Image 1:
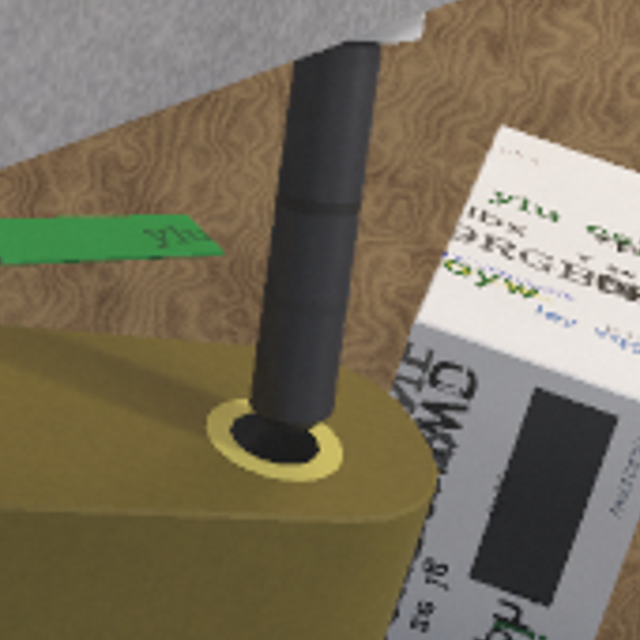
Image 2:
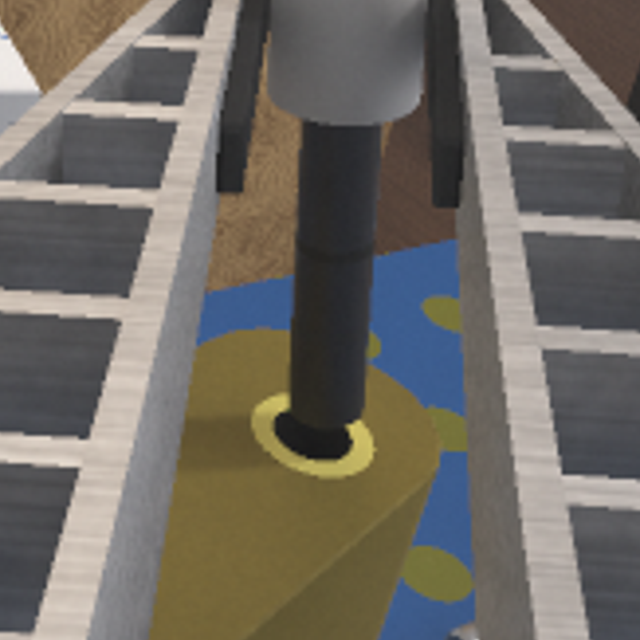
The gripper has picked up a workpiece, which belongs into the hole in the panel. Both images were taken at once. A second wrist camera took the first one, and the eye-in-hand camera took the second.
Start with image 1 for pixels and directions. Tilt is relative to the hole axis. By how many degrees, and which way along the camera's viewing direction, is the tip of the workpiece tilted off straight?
7° toward the camera

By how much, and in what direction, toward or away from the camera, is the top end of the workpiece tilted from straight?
7° away from the camera

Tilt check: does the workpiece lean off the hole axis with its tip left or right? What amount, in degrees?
10° right

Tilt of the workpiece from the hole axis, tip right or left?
right
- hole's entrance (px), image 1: [274, 438]
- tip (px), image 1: [289, 418]
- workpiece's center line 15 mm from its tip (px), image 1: [315, 224]
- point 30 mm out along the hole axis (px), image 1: [390, 74]
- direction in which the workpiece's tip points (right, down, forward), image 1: [-0.14, 0.99, 0.09]
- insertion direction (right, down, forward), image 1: [-0.30, 0.93, 0.21]
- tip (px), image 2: [325, 415]
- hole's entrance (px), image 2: [312, 434]
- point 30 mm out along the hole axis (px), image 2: [408, 125]
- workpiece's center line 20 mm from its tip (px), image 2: [337, 205]
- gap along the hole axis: 2 mm
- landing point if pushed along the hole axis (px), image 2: [319, 434]
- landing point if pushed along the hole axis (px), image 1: [282, 442]

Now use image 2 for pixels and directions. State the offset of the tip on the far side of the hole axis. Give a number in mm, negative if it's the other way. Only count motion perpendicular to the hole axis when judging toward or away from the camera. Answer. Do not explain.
0

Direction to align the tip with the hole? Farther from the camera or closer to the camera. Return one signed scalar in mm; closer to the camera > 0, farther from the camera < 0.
0
